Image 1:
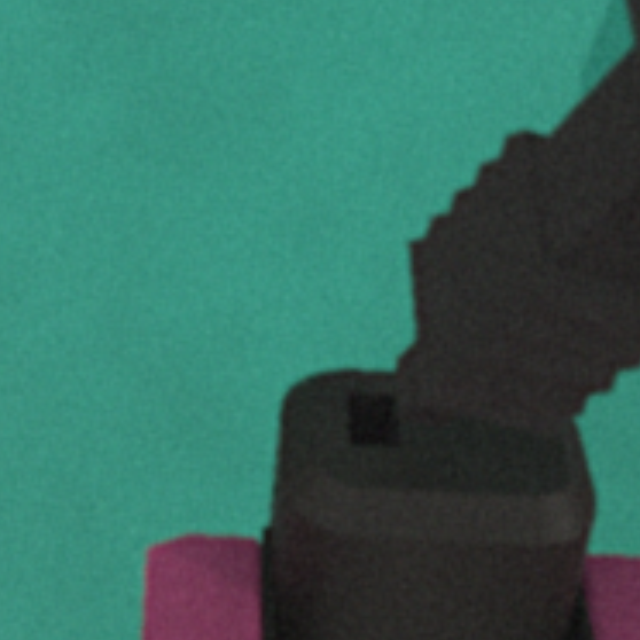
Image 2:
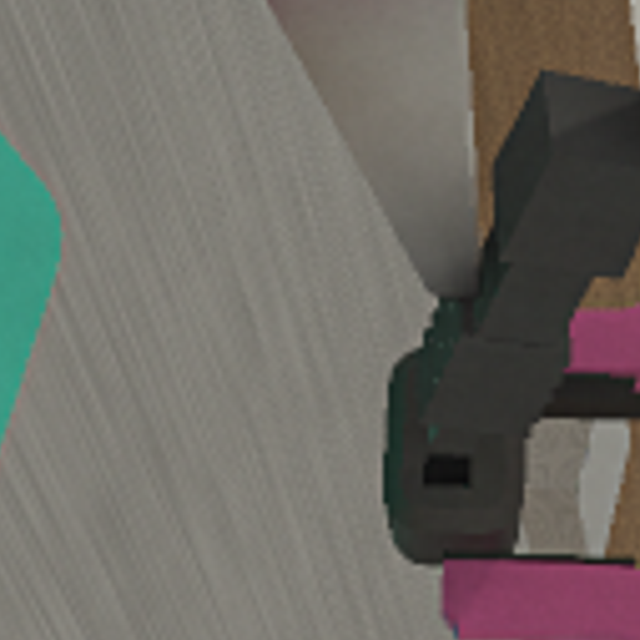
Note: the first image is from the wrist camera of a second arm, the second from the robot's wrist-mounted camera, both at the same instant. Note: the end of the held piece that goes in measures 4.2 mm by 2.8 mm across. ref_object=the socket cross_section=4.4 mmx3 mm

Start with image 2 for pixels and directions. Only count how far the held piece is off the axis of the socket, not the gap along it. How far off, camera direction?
2.4 mm too far from the camera.
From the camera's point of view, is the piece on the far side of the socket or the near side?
The far side
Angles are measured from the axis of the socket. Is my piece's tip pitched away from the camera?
No.
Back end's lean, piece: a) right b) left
a
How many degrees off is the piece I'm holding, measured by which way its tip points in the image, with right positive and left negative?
-17.7°
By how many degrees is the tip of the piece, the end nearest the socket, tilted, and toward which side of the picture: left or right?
17.7° to the left
